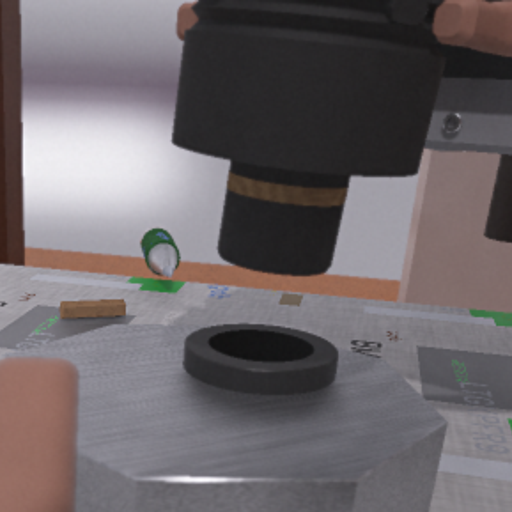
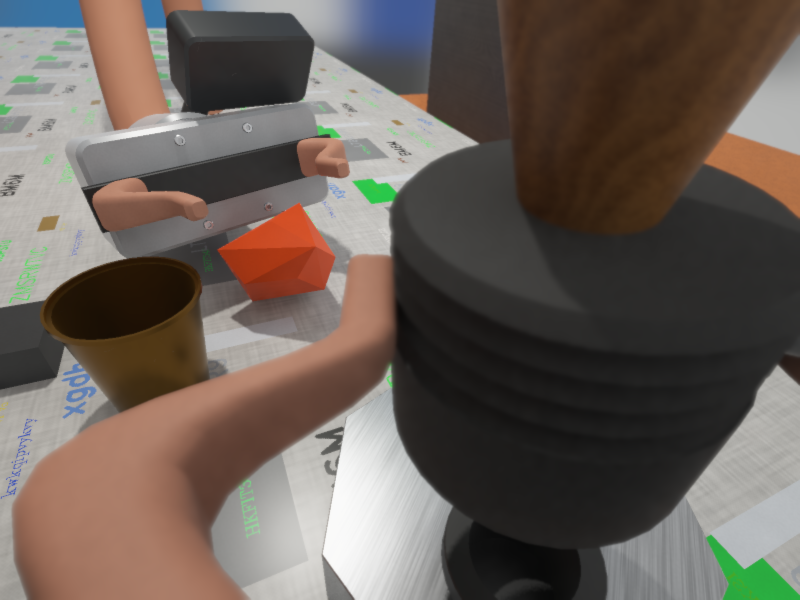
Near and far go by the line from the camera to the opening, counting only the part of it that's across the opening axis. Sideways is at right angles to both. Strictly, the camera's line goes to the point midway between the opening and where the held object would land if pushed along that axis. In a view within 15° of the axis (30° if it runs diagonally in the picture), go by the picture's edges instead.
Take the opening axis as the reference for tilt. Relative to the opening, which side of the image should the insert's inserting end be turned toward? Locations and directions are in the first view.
Right
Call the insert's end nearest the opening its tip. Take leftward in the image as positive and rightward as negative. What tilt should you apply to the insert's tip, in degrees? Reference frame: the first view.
-4°
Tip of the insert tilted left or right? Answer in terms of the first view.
Left
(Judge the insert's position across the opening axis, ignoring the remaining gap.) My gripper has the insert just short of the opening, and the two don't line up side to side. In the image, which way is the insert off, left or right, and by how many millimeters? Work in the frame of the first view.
Right, 1 mm
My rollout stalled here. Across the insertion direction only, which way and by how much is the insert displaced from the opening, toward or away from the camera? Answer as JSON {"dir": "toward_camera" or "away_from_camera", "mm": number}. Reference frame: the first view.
{"dir": "toward_camera", "mm": 10}
